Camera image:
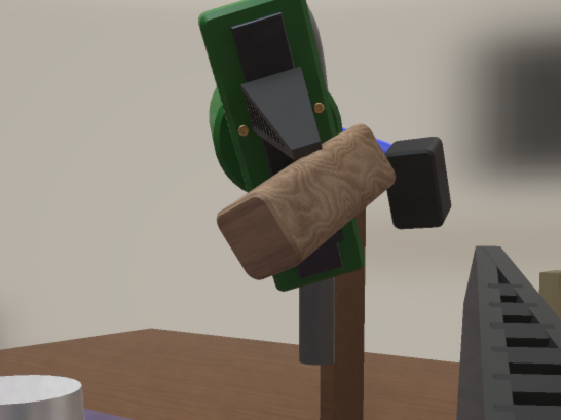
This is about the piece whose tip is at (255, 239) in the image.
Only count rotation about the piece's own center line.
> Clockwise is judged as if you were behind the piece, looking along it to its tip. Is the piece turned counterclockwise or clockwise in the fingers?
clockwise
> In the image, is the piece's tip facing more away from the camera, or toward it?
toward
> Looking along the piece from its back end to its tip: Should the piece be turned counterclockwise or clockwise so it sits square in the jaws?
counterclockwise
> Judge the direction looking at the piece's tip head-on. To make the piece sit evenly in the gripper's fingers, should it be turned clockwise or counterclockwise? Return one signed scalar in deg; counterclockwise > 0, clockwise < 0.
-20
